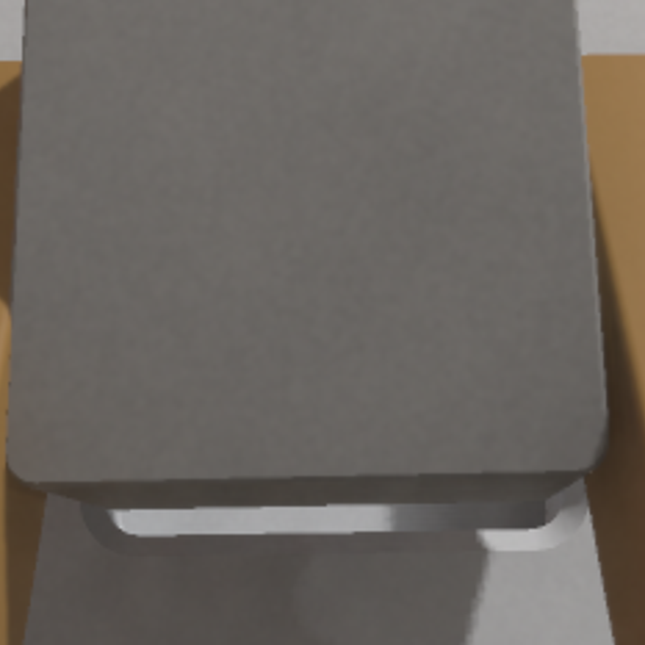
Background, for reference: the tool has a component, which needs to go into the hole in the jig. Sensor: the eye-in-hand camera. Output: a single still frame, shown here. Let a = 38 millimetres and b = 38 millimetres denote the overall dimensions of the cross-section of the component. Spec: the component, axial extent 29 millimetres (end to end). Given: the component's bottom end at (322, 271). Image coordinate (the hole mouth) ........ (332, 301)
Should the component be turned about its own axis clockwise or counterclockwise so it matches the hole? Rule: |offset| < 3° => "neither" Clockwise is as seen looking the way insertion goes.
neither
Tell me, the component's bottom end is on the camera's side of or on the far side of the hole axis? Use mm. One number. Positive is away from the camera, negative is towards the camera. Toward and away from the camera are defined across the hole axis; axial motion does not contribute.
0
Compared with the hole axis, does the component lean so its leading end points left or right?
right
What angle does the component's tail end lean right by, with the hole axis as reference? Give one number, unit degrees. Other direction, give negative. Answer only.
-3
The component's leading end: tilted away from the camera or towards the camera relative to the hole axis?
away
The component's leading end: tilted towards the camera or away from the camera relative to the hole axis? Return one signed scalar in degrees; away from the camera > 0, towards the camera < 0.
6
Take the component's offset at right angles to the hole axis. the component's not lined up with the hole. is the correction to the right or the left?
to the right
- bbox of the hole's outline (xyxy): [101, 96, 570, 532]
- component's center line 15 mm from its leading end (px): (312, 231)
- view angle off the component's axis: 12°
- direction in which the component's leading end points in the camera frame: [0.04, 0.31, 0.95]
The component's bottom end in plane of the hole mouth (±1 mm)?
no
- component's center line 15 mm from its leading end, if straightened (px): (323, 211)
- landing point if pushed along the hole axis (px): (322, 306)
